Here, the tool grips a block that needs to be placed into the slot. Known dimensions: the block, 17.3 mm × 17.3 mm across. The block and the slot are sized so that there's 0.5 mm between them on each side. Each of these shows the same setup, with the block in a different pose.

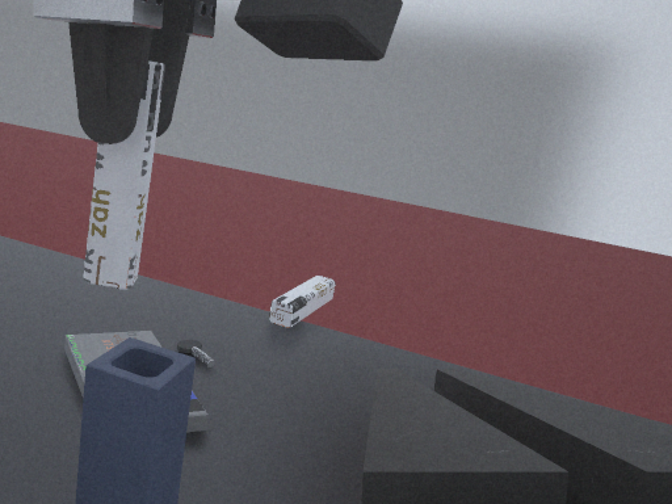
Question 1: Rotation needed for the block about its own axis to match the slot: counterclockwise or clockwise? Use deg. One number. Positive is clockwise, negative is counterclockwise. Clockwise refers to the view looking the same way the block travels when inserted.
20
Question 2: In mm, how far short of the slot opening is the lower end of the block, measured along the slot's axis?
25.7 mm

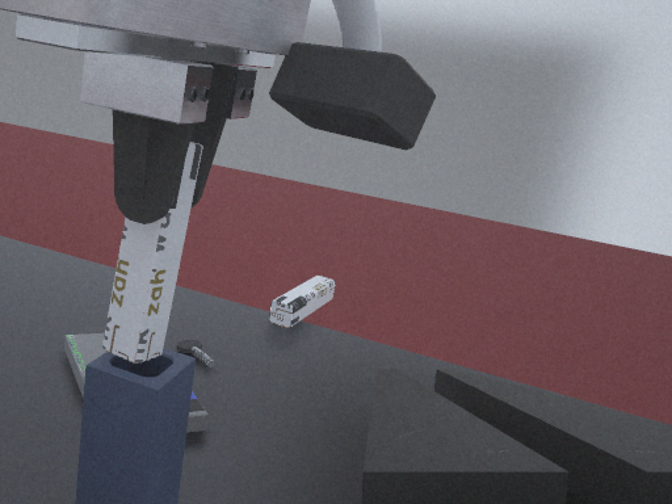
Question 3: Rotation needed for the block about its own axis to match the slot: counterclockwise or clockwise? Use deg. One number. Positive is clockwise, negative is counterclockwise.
-7
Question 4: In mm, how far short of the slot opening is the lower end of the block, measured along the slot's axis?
2.0 mm

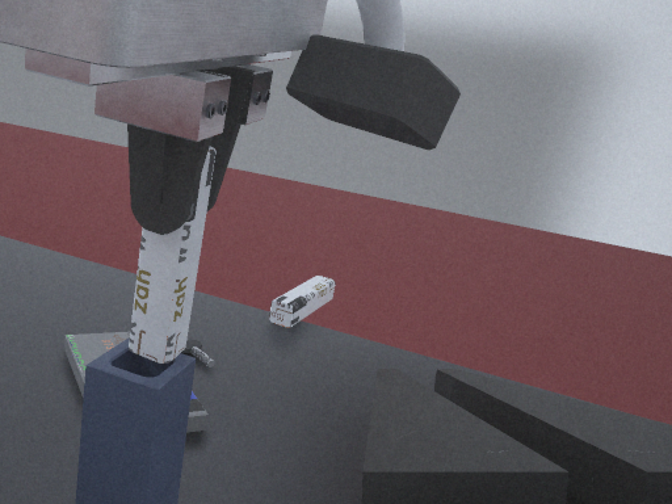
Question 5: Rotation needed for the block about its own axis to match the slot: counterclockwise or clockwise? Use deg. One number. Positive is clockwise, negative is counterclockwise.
0
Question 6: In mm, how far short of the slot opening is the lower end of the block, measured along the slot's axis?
1.3 mm

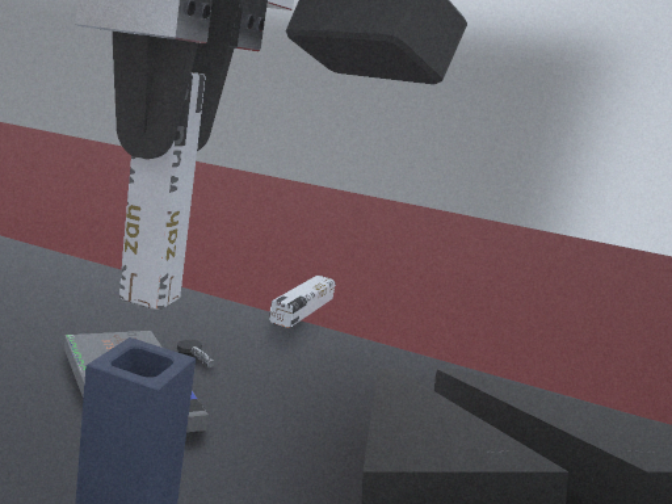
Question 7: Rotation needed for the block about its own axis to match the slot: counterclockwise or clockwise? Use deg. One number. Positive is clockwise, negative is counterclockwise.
0
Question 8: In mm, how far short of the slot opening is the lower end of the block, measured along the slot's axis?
23.9 mm

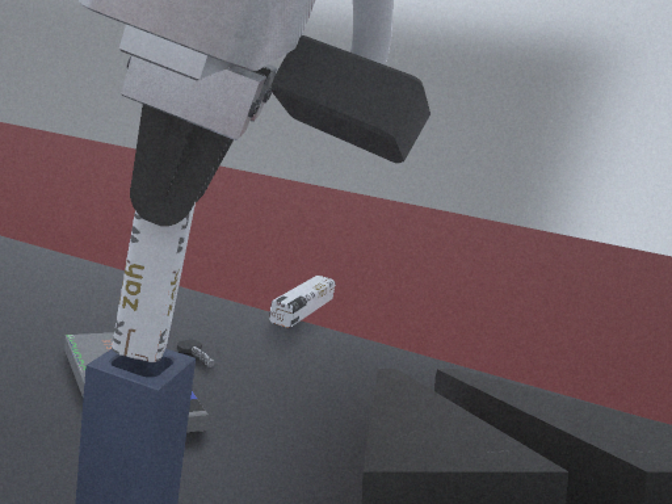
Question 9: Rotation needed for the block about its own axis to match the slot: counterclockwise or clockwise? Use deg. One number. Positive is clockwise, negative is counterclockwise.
18
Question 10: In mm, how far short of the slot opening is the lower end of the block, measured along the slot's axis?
6.3 mm

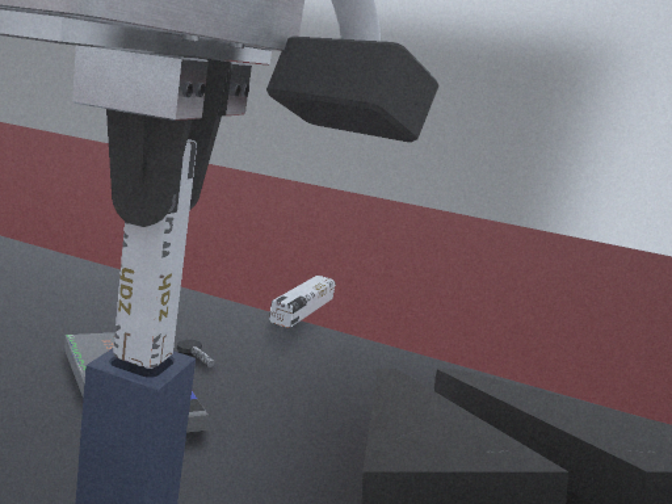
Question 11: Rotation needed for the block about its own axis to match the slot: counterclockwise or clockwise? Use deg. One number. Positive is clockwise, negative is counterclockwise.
0
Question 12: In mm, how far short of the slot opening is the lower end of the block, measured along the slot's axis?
2.4 mm

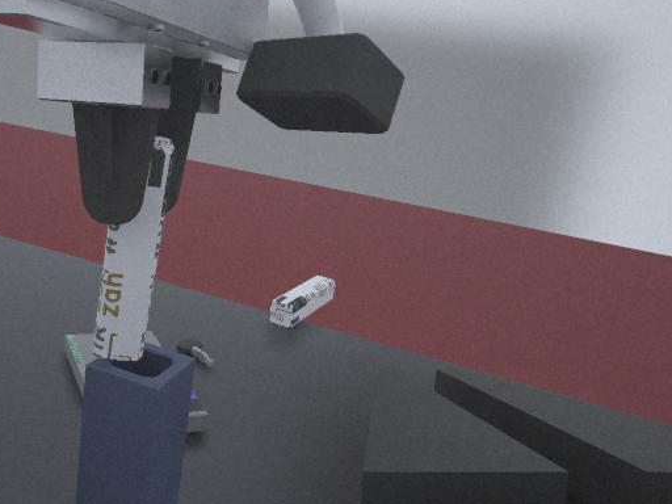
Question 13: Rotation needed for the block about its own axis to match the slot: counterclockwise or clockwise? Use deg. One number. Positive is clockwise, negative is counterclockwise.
32
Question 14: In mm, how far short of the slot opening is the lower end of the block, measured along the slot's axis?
2.1 mm

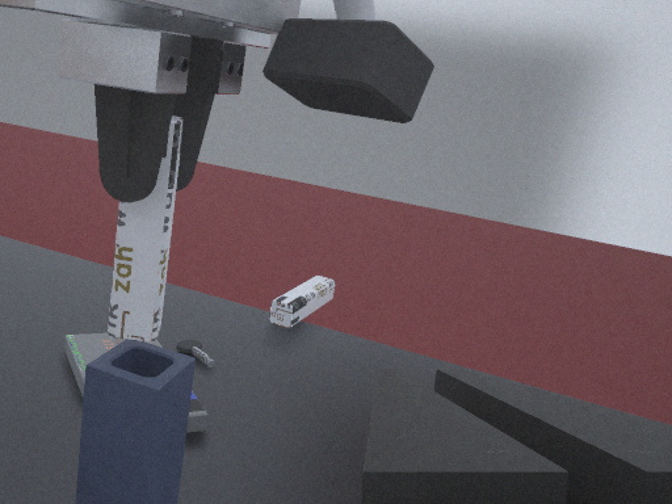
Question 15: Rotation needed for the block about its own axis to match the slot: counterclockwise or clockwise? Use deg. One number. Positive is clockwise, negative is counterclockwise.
20
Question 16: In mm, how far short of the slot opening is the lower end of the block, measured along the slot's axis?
8.7 mm
